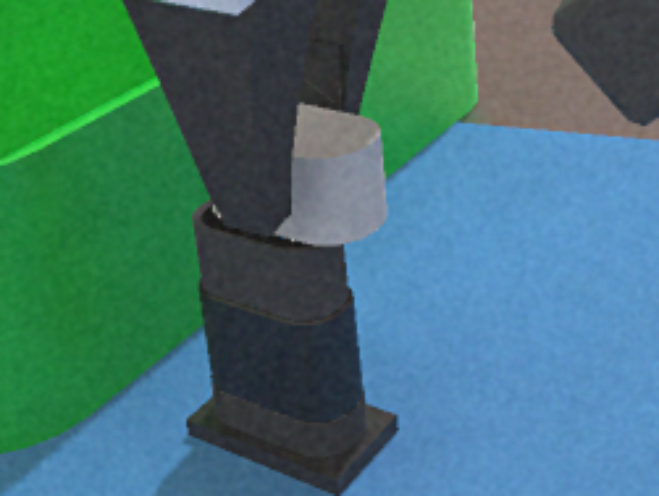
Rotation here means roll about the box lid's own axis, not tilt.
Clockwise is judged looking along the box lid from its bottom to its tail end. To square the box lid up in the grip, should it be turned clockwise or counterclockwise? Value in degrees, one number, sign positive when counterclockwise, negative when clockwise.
-13.6
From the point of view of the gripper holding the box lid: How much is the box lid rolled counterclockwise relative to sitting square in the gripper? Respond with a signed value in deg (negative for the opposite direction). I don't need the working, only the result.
-13.6
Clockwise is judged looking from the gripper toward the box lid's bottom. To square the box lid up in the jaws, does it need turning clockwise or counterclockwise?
Counterclockwise
